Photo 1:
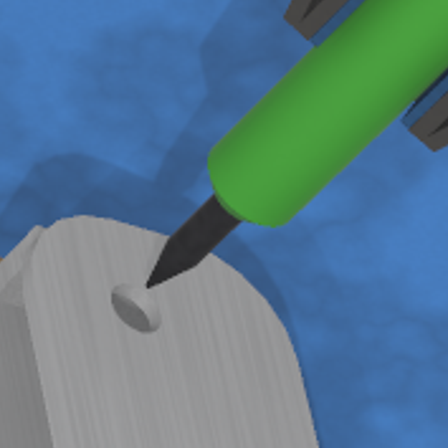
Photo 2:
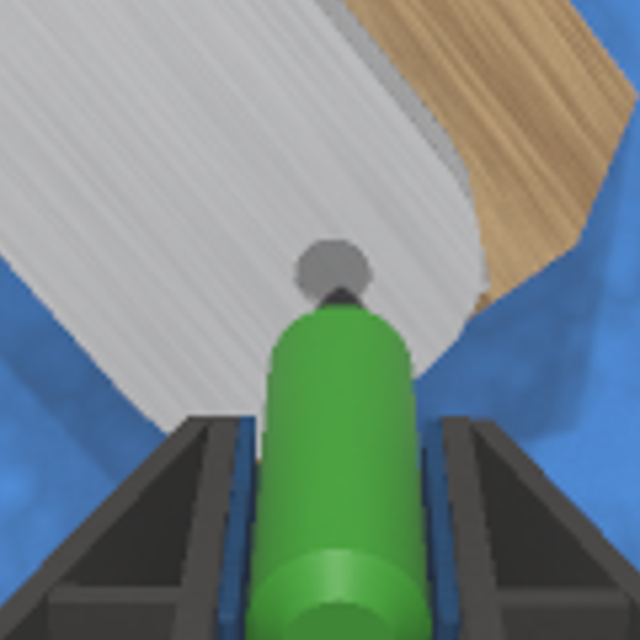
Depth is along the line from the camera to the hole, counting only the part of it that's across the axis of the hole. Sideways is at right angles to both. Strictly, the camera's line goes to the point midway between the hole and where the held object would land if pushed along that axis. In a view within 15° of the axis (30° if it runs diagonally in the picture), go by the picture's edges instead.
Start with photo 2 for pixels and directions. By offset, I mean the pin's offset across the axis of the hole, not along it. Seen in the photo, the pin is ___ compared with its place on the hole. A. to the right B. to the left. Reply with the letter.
A
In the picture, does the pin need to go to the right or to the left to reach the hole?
It needs to go to the left.
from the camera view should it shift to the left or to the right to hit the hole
to the left
